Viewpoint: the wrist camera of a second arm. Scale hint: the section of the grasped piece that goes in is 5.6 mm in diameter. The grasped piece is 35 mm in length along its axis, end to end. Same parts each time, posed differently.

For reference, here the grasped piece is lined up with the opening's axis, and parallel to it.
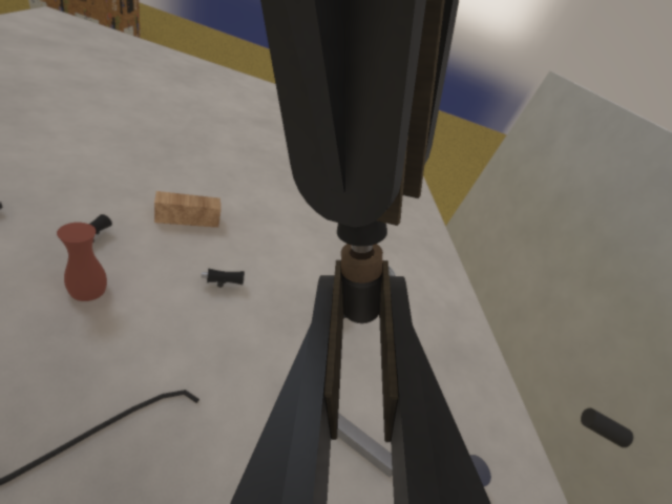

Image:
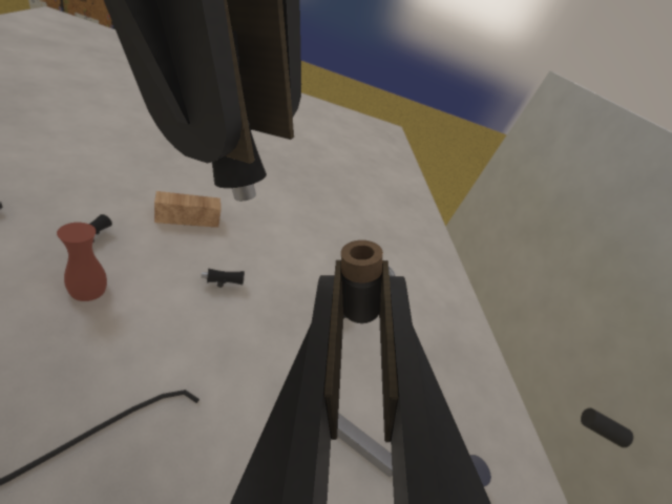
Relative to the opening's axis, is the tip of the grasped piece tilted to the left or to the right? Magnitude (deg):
right, 2°
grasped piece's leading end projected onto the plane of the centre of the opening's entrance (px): [255, 243]
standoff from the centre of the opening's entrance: 14.5 mm

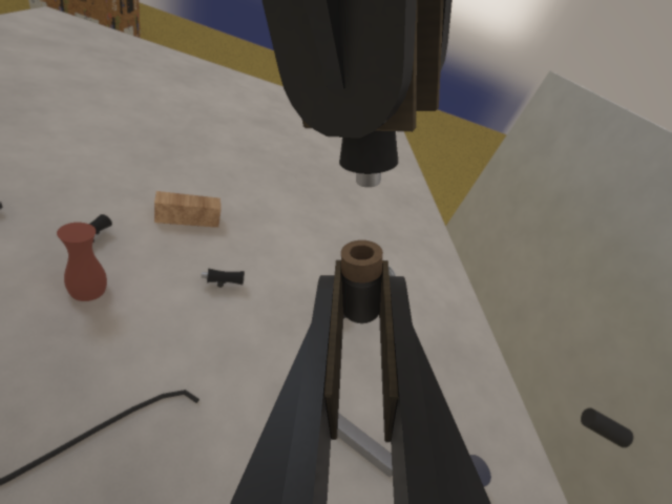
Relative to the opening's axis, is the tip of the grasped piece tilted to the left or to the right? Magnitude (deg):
0°
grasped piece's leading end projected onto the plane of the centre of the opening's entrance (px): [367, 253]
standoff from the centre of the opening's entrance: 20.6 mm

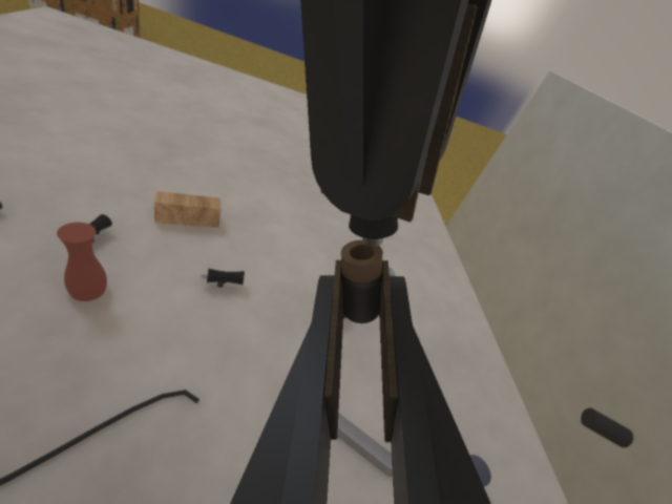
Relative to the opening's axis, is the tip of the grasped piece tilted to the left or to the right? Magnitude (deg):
left, 1°
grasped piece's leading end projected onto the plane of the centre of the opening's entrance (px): [372, 245]
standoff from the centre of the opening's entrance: 1.6 mm

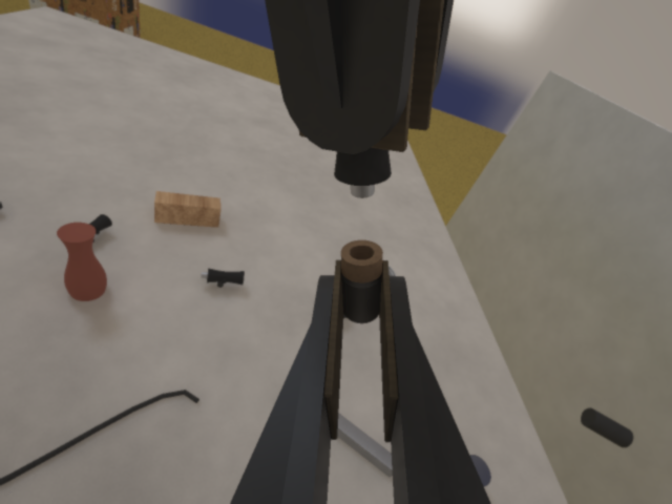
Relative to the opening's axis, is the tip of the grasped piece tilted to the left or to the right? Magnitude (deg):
0°
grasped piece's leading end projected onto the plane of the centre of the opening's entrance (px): [362, 252]
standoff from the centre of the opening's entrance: 17.5 mm

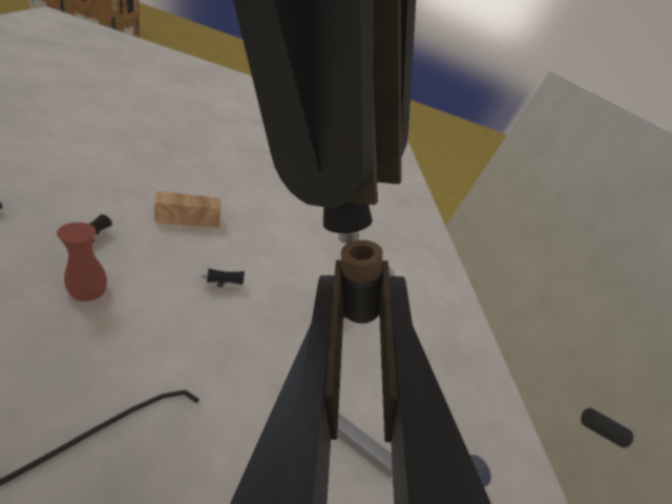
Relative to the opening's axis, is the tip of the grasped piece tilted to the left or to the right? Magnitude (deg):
right, 4°
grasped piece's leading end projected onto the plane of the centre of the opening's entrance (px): [349, 247]
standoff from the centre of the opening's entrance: 3.1 mm

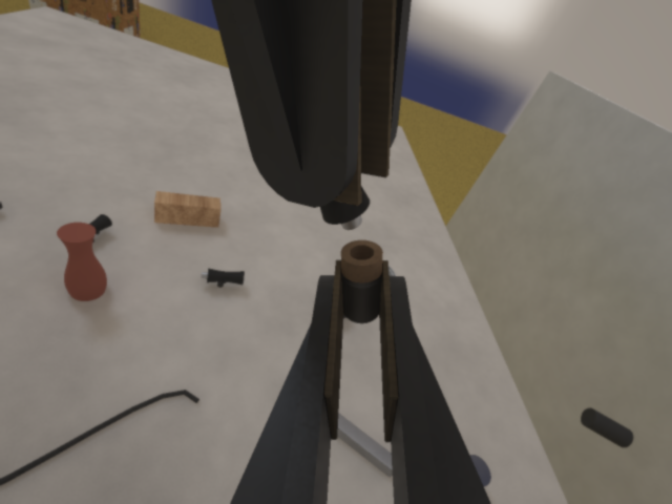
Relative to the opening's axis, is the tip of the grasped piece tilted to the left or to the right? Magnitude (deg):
right, 19°
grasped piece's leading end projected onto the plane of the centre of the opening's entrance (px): [352, 243]
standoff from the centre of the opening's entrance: 6.5 mm

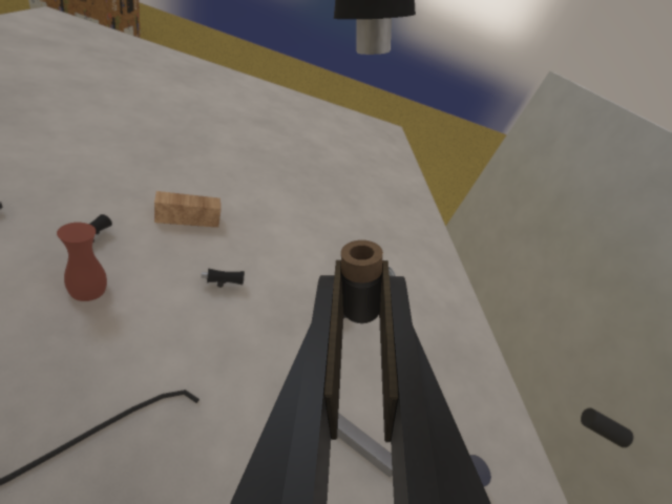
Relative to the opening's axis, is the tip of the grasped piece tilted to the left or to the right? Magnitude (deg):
0°
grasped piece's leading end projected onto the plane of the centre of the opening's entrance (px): [368, 267]
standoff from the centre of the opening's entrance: 47.0 mm
